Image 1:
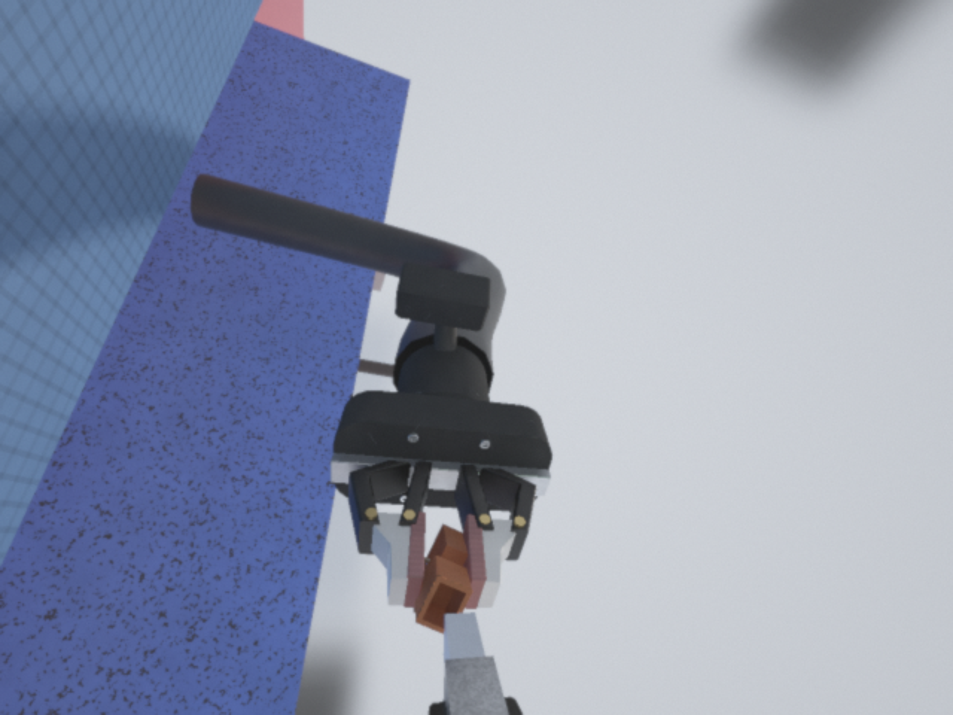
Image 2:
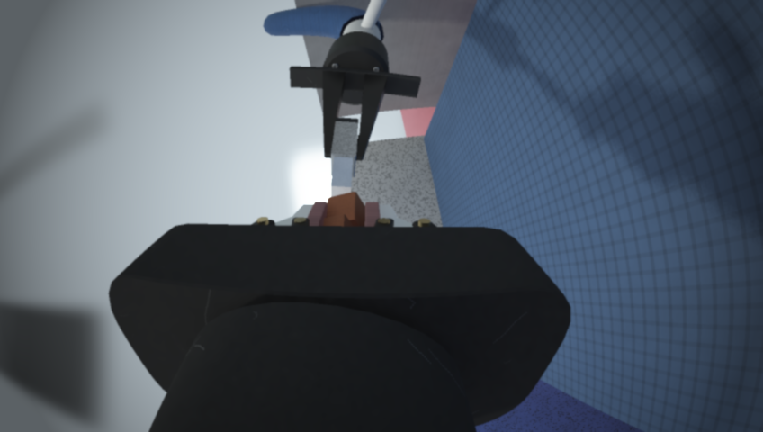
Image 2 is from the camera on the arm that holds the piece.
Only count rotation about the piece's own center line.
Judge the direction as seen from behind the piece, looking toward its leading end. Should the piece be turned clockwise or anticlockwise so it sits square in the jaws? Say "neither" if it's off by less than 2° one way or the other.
clockwise
